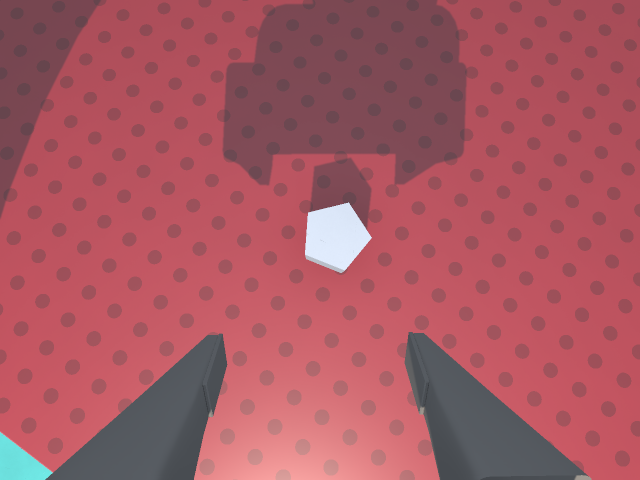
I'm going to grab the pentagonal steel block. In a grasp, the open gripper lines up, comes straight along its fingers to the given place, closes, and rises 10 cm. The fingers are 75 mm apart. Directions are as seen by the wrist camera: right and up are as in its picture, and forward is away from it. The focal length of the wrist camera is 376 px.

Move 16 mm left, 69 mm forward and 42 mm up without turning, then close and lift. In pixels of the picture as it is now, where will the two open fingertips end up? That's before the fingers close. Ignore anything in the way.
(227, 244) and (353, 243)

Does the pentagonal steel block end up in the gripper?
No

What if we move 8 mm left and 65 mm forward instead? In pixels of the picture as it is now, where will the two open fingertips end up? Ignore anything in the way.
(239, 316) and (366, 315)

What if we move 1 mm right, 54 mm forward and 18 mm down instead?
(250, 353) and (385, 352)

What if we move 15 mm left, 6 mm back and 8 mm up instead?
(183, 334) and (372, 332)

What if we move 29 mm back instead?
(203, 373) and (425, 371)
